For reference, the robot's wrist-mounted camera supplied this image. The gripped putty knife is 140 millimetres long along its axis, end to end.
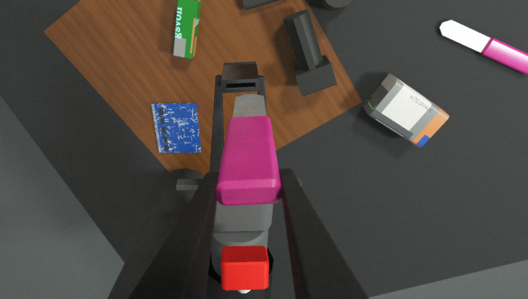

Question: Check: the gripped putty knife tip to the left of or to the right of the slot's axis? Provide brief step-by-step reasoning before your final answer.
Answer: Tip at [249, 94], slot at [240, 85]
Gap along the axis ≈ 6.3 mm
Pushed straight in, it lands at [249, 91]
Its miss has a component of 8.8 px to the right
Scale that way ≈ 1.43 px/mm
Offset = 8.8 / 1.43 = 6.2 mm
Final answer: Right
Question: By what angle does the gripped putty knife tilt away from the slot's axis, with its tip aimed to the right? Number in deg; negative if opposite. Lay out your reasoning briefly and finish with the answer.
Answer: Tip at [249, 94]
50 mm back along its center line: [249, 115]
If it were straight, that would be at [252, 124]
The difference has a component of 2.2 px to the left
At about 1.78 px/mm, that's 2.2 / 1.78 = 1.2 mm
Its back end leans asin(1.2 / 50) = 1° that way, so its tip points to the right
Final answer: 1
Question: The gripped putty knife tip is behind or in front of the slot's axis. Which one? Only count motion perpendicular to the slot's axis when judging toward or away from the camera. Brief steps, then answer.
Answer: Tip at [249, 94], slot at [240, 85]
Gap along the axis ≈ 6.3 mm
Pushed straight in, it lands at [249, 91]
Its miss has a component of 6.1 px away from the viewer
Scale that way ≈ 1.38 px/mm
Offset = 6.1 / 1.38 = 4.4 mm
Final answer: Behind
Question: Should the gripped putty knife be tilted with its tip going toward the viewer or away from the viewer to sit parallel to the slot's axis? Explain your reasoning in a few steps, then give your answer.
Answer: Tip at [249, 94]
50 mm back along its center line: [249, 115]
If it were straight, that would be at [252, 124]
The difference has a component of 8.0 px toward the viewer
At about 1.64 px/mm, that's 8.0 / 1.64 = 4.9 mm
Its back end leans asin(4.9 / 50) = 6° that way, so its tip points away from the viewer
Final answer: Toward
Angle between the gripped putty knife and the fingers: 0 degrees
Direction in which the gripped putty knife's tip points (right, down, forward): [-0.03, -0.38, 0.92]
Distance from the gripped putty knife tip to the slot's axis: 7.6 mm
